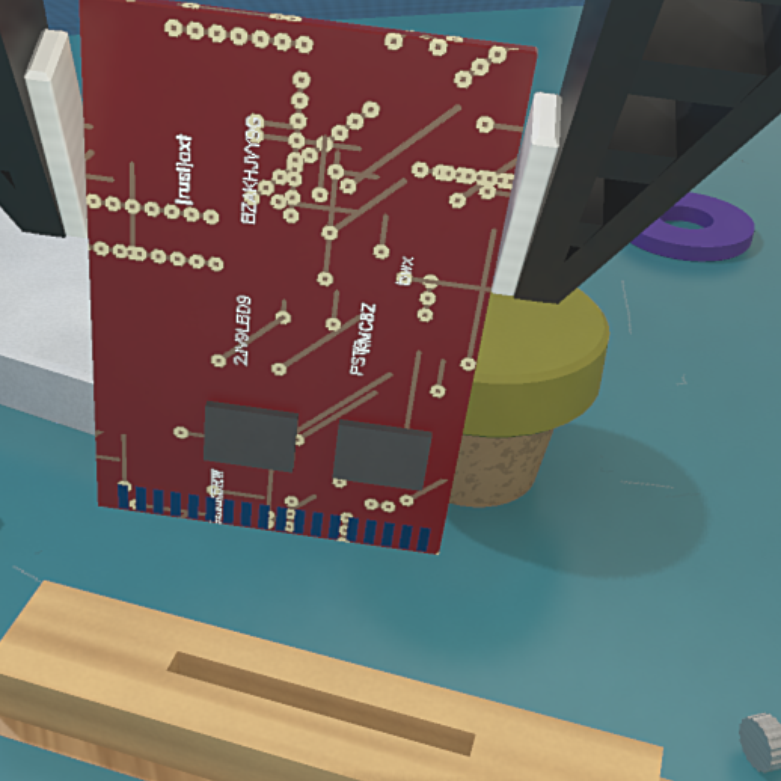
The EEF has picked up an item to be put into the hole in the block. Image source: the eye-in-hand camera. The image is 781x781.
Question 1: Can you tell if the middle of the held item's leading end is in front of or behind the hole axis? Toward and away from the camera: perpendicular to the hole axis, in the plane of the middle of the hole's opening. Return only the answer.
behind

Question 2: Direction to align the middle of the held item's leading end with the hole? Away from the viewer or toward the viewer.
toward

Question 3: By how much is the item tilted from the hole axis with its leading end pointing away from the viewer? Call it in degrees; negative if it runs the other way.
-2

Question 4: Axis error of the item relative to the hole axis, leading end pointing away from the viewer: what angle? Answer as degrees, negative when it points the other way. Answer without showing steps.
-2

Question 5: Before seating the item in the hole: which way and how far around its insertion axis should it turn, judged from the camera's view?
clockwise 12°

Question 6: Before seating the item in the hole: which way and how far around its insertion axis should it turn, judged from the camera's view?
clockwise 12°

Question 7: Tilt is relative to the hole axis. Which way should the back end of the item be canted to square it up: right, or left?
It should be canted left.

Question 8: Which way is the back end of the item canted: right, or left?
It's canted right.
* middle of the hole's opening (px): [316, 701]
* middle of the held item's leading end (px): [268, 527]
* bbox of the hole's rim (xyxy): [166, 650, 476, 757]
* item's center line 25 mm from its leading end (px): [282, 344]
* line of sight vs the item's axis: 47 degrees
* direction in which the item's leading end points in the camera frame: [-0.09, 0.82, 0.57]
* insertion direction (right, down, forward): [0.00, 0.80, 0.60]
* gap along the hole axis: 29.6 mm
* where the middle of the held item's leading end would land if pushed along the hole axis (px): [277, 689]
